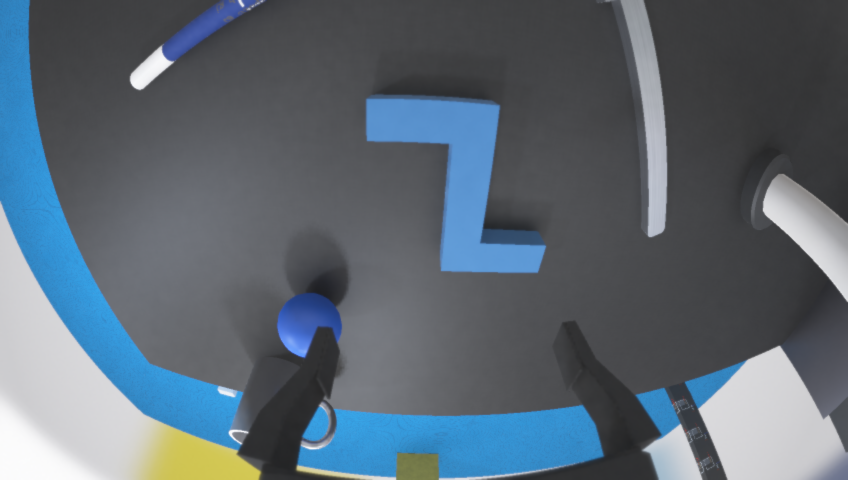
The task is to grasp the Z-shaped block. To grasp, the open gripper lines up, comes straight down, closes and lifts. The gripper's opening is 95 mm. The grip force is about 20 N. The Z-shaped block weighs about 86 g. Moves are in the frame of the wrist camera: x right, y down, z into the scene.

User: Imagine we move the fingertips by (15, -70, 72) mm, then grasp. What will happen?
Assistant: It's held firmly, and lifts cleanly.
